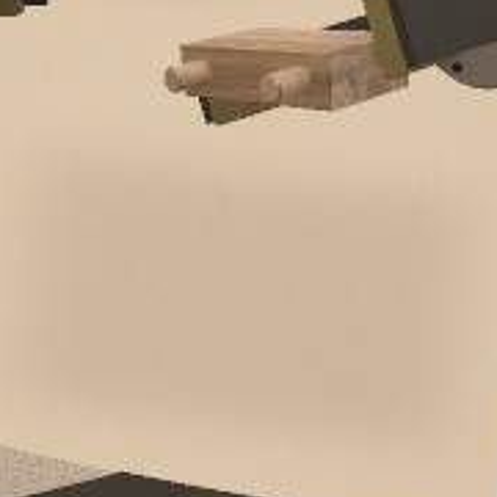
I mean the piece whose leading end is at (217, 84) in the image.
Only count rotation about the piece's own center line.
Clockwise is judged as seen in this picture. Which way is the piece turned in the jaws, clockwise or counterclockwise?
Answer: Clockwise
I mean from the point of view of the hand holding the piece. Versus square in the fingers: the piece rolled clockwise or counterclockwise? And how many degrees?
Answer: Counterclockwise, 16°
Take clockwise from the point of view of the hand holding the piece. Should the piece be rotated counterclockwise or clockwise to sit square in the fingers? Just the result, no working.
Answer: Clockwise
